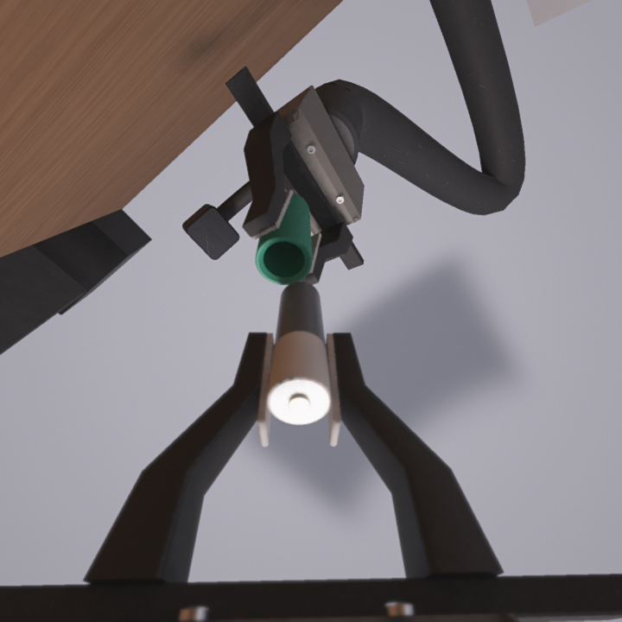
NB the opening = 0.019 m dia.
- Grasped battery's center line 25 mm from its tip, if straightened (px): (300, 338)
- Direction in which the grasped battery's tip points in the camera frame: [-0.03, -0.48, 0.88]
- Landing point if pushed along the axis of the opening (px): (300, 288)
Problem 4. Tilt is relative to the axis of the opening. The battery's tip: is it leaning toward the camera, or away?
away
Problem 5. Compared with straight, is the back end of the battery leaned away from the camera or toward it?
Toward the camera
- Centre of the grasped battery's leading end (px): (300, 299)
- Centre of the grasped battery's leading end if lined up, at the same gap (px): (283, 272)
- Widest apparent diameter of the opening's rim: 42 px
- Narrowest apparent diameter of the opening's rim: 36 px
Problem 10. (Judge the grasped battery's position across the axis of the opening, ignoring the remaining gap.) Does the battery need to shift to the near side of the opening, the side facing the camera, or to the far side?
near
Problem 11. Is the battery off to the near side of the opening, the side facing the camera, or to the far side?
far
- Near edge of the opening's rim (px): (284, 243)
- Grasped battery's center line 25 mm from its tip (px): (300, 328)
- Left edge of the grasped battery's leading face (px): (280, 298)
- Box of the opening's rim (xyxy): [262, 243, 304, 279]
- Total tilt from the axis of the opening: 12 deg
